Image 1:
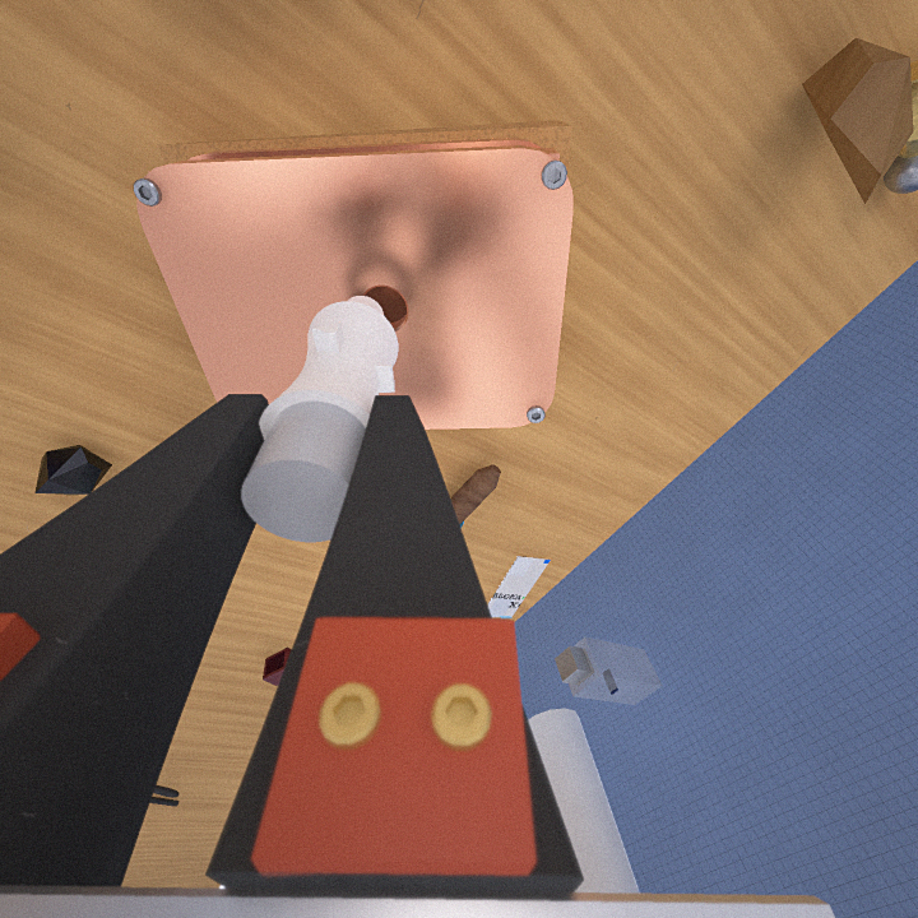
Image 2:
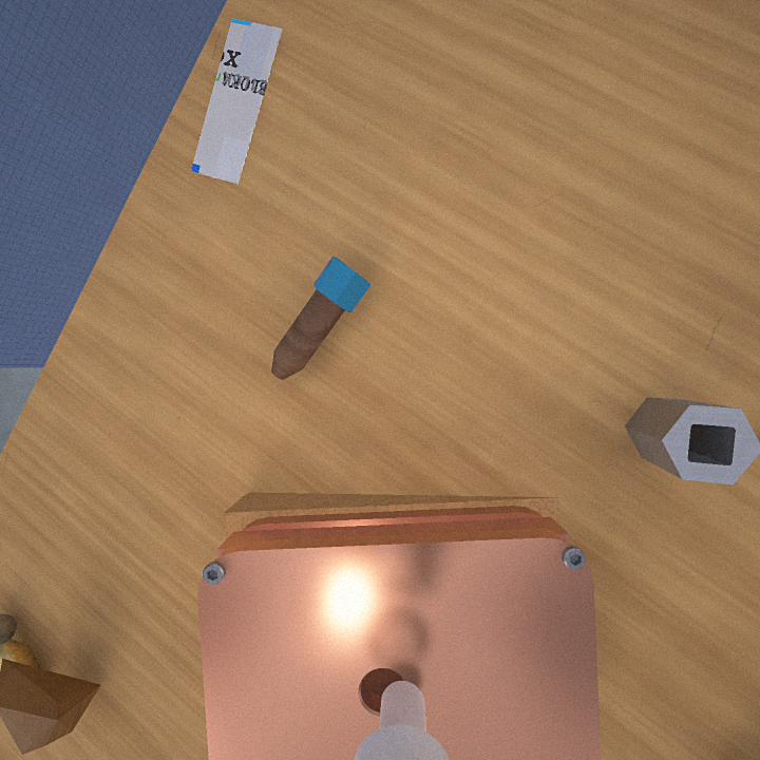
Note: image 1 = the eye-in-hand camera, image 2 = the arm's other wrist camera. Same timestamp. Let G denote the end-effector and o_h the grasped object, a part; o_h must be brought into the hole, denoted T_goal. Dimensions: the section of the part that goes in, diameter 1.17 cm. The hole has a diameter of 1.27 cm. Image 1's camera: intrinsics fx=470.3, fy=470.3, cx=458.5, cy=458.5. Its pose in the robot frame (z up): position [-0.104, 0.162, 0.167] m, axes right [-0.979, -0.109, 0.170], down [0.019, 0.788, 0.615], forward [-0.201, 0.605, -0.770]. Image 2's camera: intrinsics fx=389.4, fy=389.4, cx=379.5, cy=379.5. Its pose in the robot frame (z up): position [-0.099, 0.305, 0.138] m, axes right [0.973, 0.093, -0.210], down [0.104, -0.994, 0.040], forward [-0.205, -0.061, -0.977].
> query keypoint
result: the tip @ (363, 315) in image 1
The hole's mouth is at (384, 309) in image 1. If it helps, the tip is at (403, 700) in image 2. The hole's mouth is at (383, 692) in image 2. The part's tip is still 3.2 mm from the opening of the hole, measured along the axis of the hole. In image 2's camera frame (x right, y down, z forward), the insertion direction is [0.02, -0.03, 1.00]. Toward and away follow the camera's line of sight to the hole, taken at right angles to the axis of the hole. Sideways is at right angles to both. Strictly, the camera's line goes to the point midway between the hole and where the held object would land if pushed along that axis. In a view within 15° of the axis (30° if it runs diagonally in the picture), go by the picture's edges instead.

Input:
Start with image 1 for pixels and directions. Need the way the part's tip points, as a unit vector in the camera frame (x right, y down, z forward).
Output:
[-0.03, -0.63, 0.78]
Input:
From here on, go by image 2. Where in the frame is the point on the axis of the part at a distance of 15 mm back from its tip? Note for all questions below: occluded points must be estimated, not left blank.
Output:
(402, 756)
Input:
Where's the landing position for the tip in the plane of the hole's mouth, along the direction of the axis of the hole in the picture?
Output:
(402, 690)
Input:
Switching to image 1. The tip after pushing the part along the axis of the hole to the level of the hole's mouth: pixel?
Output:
(365, 311)
